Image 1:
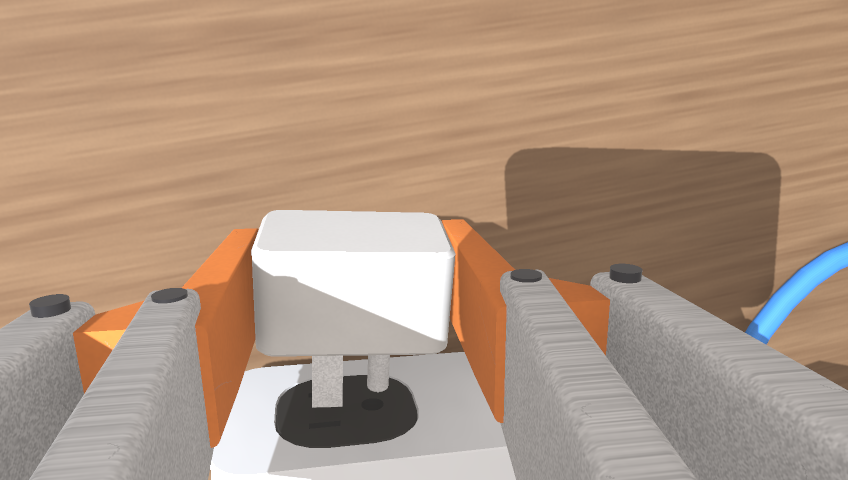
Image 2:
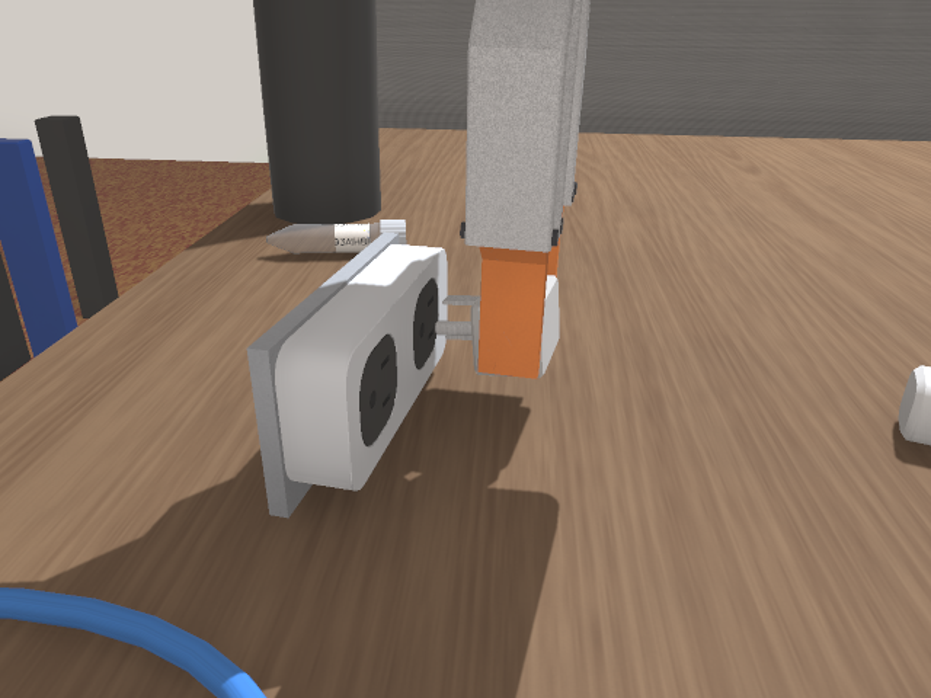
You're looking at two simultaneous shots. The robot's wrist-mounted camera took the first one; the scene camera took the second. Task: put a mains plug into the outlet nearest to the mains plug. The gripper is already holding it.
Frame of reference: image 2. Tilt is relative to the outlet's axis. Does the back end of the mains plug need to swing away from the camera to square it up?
Yes

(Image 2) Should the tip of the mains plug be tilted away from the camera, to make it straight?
No

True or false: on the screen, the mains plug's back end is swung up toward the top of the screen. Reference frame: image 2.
True

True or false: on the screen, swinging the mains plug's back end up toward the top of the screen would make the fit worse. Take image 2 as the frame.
True

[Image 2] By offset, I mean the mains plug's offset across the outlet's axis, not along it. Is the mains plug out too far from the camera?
No

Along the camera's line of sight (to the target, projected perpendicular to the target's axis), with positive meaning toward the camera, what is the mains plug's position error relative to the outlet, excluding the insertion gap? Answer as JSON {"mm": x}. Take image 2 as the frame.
{"mm": 2}

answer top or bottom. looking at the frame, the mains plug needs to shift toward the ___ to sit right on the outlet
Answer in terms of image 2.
bottom

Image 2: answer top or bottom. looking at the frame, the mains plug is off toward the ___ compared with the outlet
top
